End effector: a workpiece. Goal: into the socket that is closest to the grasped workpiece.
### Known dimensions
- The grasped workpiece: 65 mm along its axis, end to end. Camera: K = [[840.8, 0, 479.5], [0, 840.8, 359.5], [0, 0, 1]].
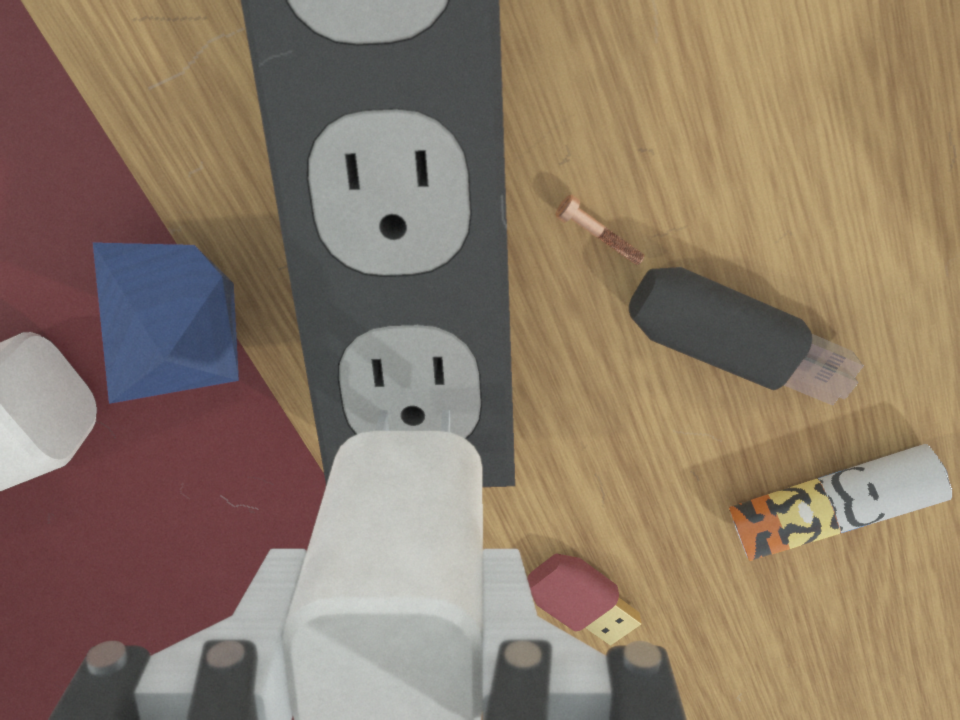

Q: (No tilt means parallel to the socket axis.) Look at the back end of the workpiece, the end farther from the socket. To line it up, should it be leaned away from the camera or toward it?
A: Away
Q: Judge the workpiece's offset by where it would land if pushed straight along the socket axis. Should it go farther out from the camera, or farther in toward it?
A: Farther in toward the camera, 8 mm.
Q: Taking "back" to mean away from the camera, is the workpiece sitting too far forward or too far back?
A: too far back
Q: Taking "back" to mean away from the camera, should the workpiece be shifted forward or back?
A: forward
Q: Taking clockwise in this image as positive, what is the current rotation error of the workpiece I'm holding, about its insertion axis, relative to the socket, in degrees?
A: +3°
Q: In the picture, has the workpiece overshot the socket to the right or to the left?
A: It has overshot to the right.
